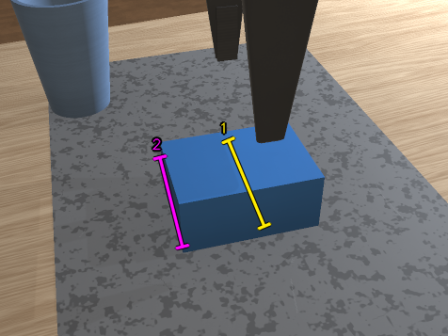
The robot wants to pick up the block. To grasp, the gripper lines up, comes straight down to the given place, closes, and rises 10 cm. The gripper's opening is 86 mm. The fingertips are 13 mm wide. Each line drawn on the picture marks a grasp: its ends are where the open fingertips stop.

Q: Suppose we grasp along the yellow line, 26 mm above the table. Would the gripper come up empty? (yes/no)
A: no
